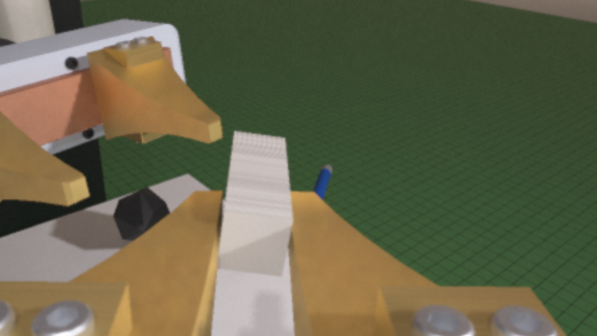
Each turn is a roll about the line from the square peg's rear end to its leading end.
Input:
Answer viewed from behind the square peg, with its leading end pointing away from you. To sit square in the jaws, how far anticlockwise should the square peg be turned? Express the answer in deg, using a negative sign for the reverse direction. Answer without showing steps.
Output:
7

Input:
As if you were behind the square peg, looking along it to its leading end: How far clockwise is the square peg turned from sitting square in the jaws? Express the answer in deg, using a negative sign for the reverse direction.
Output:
7
